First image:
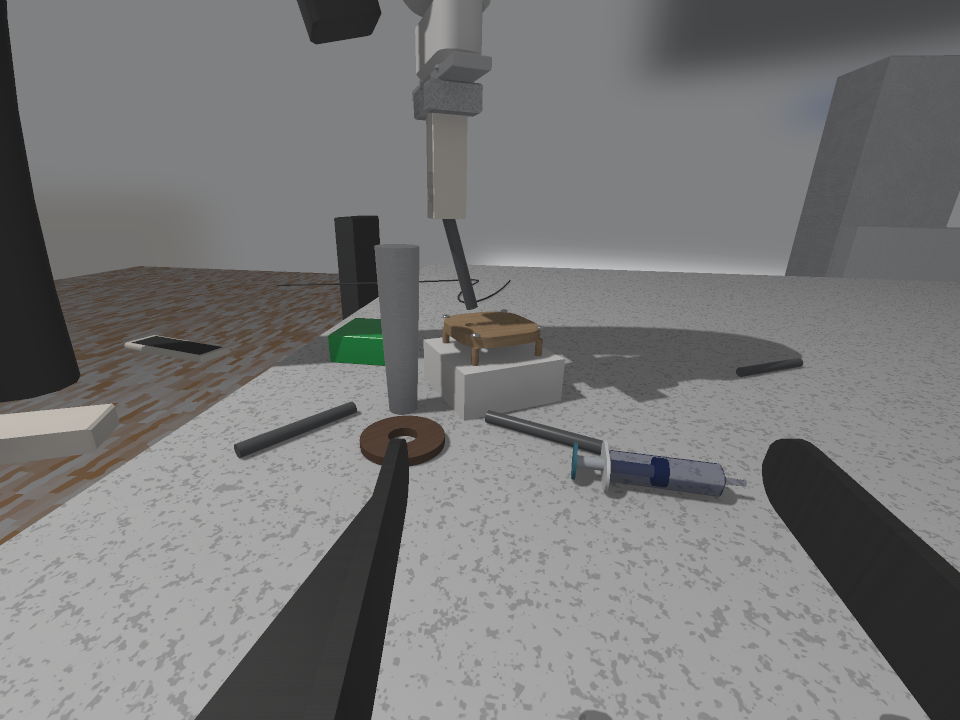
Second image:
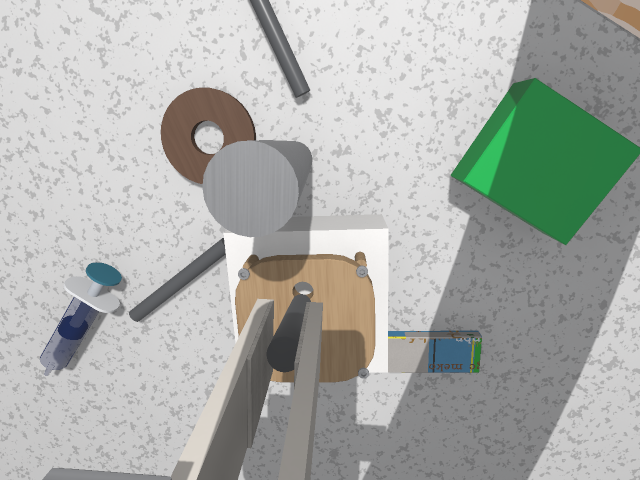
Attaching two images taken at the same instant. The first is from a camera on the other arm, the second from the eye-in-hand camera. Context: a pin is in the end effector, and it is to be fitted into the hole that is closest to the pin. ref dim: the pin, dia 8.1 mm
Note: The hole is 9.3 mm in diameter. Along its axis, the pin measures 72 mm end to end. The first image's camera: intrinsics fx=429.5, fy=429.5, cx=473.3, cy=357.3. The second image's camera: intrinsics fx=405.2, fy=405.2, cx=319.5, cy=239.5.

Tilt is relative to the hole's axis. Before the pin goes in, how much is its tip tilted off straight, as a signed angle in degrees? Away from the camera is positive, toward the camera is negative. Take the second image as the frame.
+16°
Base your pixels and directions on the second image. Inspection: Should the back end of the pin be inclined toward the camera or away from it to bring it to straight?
The back end should be inclined 16° away from the camera.
